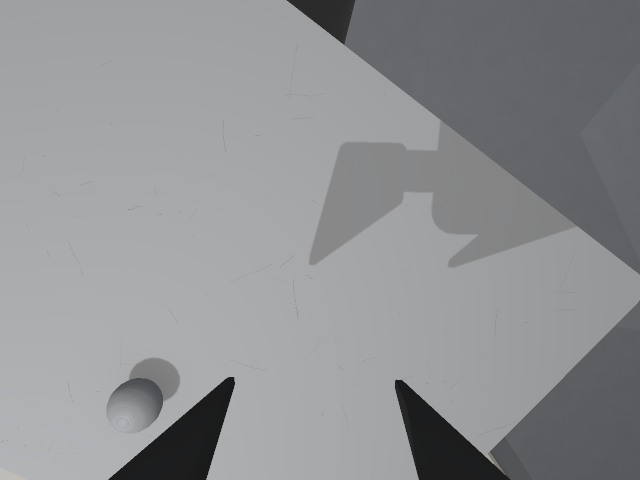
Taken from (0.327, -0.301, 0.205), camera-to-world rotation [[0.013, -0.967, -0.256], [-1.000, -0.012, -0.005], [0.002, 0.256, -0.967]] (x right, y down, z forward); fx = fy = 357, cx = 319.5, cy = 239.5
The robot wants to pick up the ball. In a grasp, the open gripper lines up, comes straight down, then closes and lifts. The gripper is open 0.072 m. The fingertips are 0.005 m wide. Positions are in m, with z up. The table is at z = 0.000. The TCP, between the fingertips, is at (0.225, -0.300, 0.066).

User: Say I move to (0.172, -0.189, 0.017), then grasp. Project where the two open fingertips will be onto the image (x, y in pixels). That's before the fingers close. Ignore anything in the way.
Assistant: (77, 402) and (194, 404)

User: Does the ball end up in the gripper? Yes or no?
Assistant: Yes

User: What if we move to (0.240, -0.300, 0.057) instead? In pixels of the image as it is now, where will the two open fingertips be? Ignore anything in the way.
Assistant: (237, 339) and (393, 342)

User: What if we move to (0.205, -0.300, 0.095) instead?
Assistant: (220, 472) and (406, 475)
